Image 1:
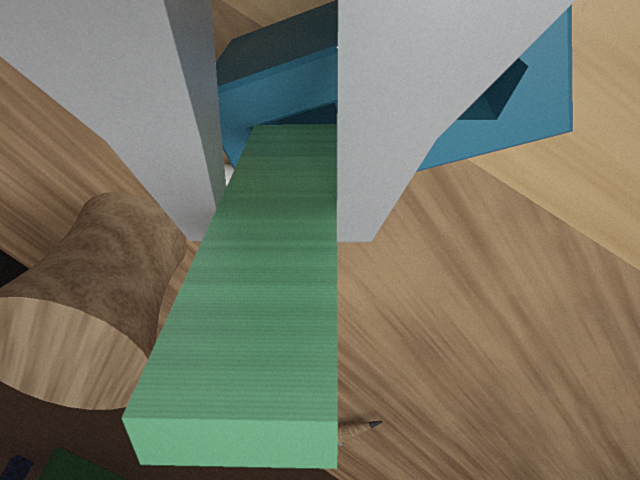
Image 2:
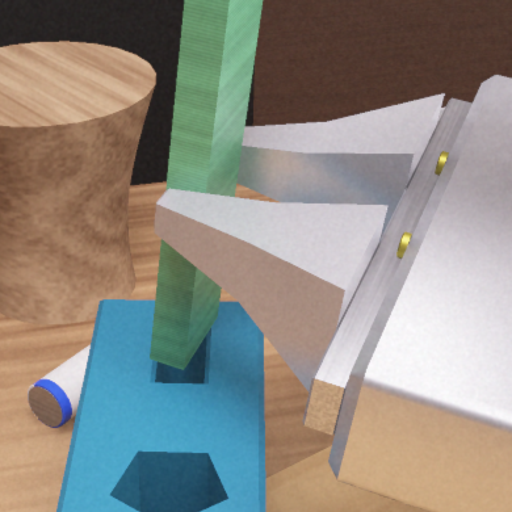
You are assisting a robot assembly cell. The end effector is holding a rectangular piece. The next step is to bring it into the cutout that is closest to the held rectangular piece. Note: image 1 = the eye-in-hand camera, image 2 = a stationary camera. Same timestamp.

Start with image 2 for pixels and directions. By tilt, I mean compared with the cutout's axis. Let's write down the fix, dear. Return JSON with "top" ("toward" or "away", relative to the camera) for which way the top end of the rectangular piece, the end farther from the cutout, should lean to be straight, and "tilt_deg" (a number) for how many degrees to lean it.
{"top": "away", "tilt_deg": 5}
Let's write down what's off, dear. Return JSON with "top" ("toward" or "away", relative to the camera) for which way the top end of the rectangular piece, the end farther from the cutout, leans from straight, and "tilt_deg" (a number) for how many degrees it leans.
{"top": "toward", "tilt_deg": 5}
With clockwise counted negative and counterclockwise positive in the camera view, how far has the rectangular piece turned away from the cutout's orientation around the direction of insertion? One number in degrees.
-18°
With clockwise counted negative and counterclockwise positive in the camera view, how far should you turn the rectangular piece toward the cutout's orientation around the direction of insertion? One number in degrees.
+18°
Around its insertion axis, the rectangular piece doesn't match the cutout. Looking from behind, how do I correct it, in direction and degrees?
Counter-clockwise by 18°
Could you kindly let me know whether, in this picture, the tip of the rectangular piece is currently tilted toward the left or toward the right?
The tip is tilted toward the left.
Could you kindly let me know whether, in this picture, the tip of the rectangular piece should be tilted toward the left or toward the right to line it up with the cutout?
The tip should be tilted toward the right.
